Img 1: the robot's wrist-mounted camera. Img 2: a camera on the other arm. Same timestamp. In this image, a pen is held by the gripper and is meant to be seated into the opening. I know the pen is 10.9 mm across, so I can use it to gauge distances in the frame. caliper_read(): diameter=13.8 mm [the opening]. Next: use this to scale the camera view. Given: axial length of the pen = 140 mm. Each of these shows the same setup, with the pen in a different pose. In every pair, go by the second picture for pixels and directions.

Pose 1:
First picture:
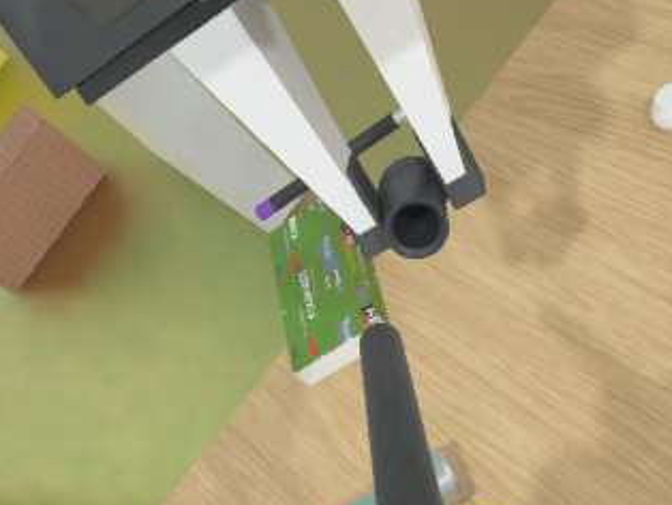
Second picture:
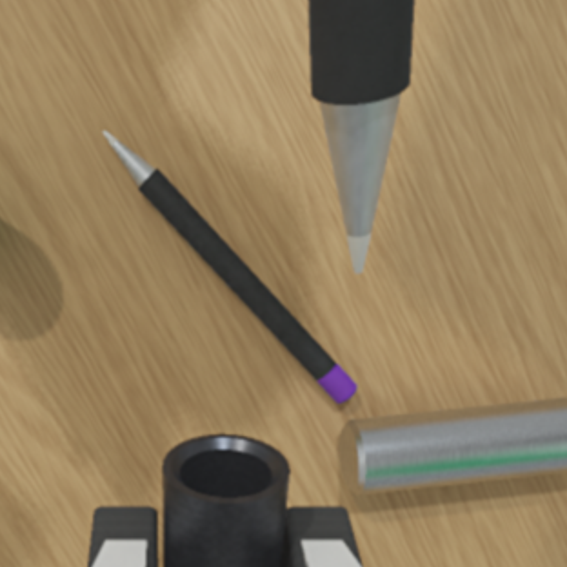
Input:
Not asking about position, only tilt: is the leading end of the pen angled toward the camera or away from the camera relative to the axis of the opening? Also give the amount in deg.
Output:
Away, 12°
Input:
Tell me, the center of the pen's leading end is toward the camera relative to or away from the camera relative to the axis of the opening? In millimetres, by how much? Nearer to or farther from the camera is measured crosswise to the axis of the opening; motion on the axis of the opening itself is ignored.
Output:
Away, 8 mm
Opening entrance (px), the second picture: (226, 466)
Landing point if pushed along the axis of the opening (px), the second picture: (333, 448)

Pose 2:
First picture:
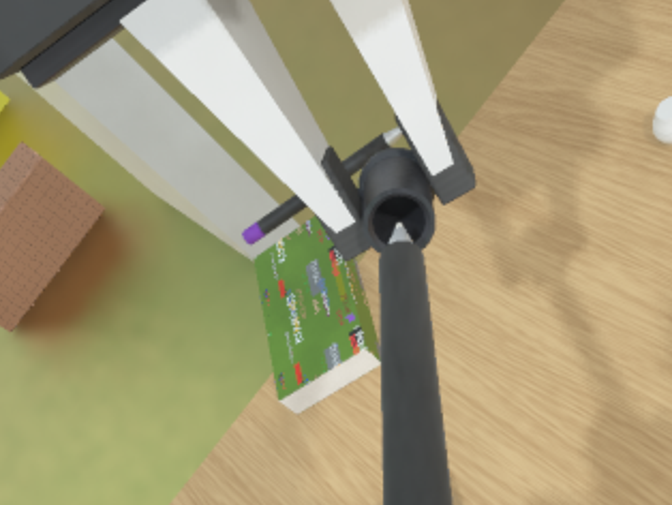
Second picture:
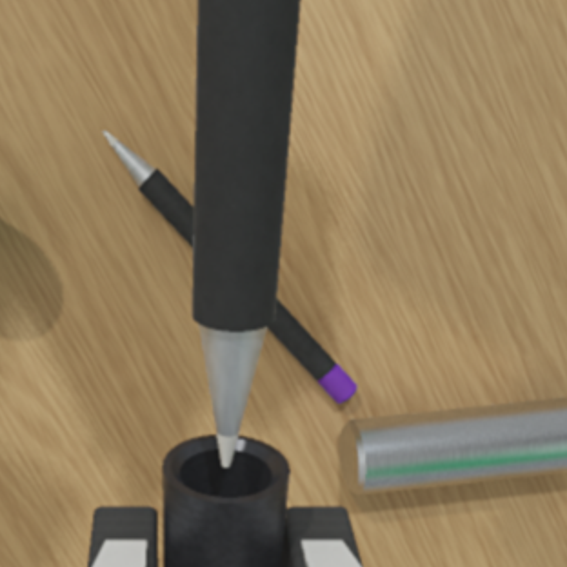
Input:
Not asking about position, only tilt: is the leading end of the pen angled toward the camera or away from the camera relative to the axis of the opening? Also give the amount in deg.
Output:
0°
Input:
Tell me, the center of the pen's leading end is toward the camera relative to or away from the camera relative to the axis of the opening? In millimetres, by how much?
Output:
0 mm
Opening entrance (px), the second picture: (226, 466)
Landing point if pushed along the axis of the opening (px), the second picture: (226, 466)

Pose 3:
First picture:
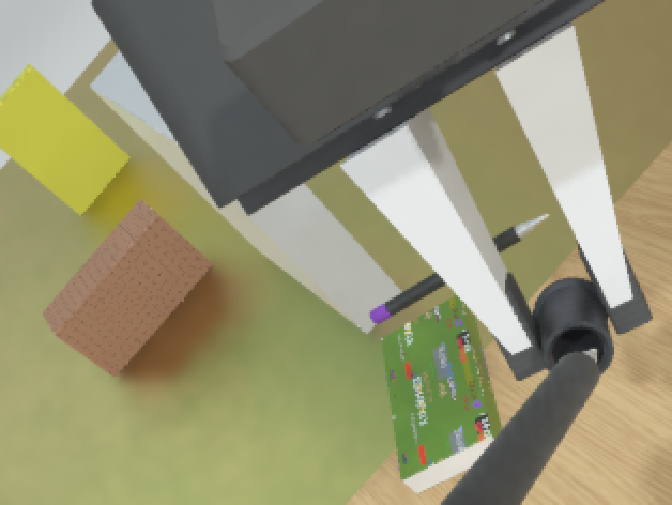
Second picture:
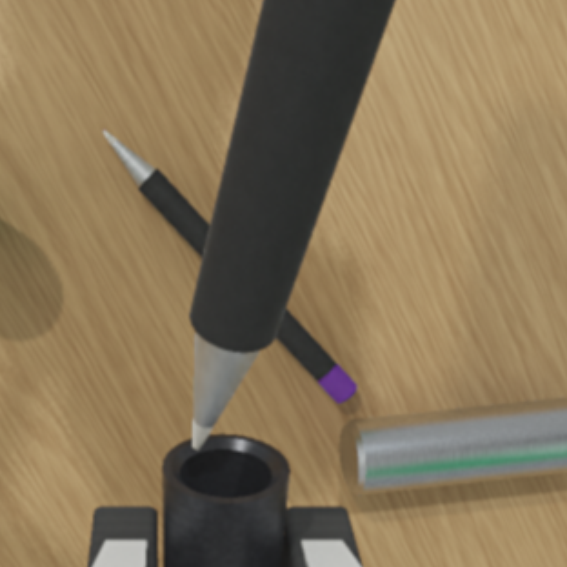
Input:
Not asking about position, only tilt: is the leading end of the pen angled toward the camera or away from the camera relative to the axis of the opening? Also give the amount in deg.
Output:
Away, 17°
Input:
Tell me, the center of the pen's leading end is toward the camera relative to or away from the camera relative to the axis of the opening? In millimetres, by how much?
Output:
Toward, 1 mm
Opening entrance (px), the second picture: (226, 466)
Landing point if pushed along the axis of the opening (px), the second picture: (196, 468)

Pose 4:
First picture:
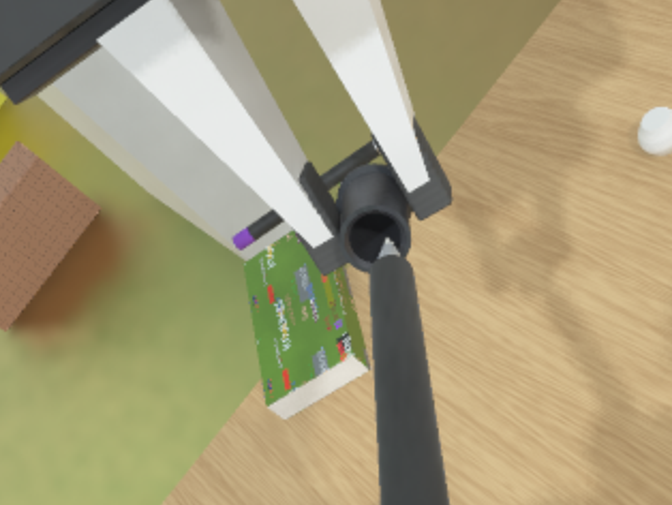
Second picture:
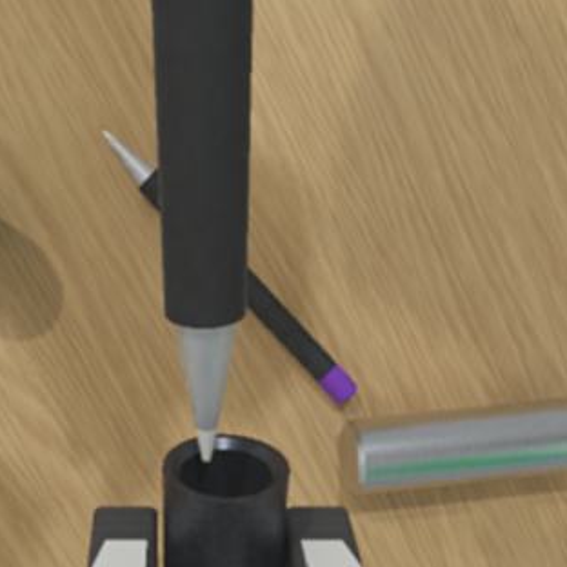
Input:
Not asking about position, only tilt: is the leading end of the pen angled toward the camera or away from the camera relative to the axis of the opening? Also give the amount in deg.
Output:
Away, 1°
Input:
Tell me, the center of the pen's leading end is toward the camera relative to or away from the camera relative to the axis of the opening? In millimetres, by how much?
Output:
Away, 2 mm
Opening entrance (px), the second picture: (226, 466)
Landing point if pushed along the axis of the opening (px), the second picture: (206, 459)
